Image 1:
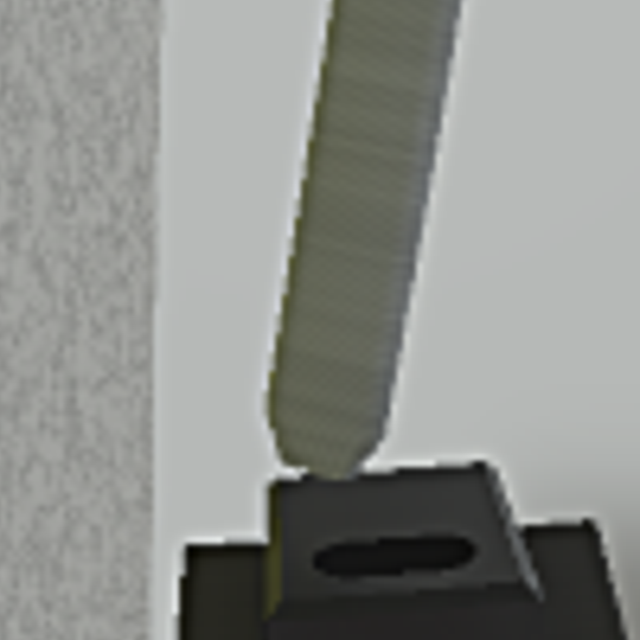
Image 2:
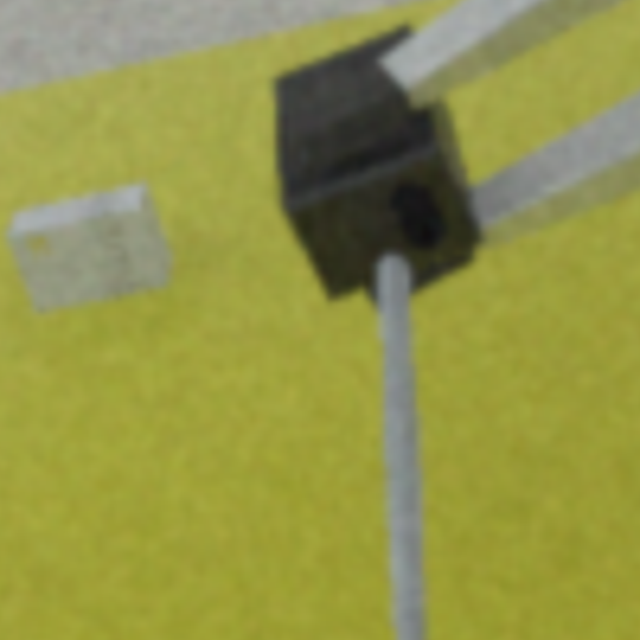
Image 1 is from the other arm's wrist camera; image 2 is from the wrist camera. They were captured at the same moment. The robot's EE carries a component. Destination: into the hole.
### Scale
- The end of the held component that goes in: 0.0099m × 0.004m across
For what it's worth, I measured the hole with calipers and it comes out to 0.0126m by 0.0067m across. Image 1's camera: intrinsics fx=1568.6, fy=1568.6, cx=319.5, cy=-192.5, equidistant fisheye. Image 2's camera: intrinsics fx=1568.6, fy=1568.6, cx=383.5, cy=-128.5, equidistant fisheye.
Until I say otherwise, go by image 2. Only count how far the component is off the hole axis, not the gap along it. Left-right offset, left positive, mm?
5.3 mm
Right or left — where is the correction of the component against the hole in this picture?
Right
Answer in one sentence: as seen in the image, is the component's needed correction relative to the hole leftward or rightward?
Its needed correction is rightward.
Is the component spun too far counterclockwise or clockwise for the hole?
Clockwise
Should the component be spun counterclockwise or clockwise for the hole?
Counterclockwise
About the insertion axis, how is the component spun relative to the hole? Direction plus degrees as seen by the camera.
CW 21°
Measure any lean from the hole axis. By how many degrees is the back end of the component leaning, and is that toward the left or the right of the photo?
2°, toward the left.
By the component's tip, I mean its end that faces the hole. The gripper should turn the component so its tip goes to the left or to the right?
So the tip goes to the left.
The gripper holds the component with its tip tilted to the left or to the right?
The tip is tilted to the right.
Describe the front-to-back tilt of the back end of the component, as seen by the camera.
Leaning toward the camera
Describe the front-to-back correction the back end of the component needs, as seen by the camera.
Leaning away from the camera
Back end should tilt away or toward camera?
away
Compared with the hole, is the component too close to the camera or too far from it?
Too far
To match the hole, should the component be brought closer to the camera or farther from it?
Closer
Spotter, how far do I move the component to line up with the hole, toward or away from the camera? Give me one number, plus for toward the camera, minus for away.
+6.9 mm
